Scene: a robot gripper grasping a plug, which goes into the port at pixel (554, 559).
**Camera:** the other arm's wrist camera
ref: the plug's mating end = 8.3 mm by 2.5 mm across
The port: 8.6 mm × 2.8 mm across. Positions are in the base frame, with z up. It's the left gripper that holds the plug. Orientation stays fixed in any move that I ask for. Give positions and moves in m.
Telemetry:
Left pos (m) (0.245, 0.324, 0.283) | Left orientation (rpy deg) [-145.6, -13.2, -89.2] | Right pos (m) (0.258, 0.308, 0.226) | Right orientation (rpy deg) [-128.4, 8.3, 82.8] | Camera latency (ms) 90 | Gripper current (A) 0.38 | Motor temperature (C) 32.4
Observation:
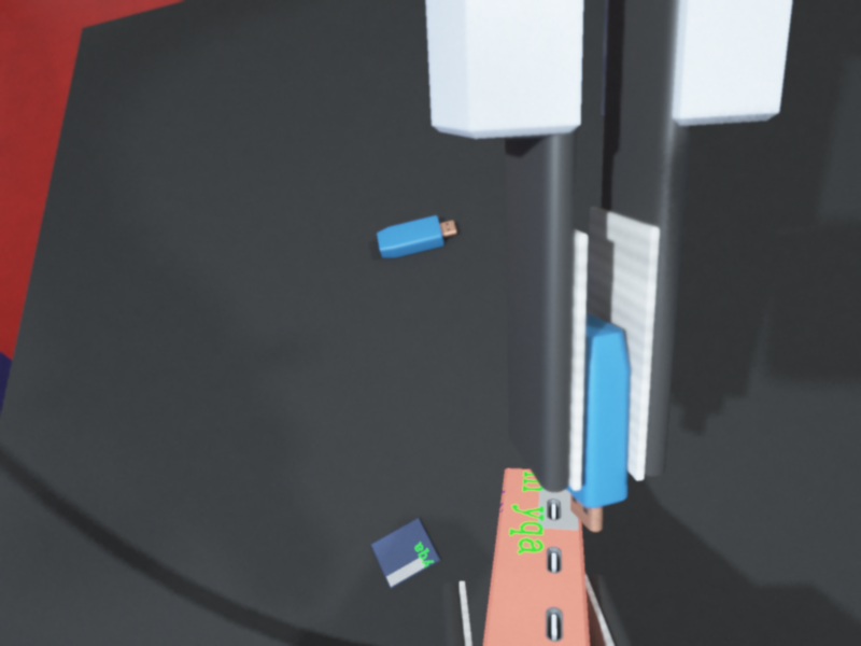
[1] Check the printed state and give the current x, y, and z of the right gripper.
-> (0.258, 0.308, 0.226)
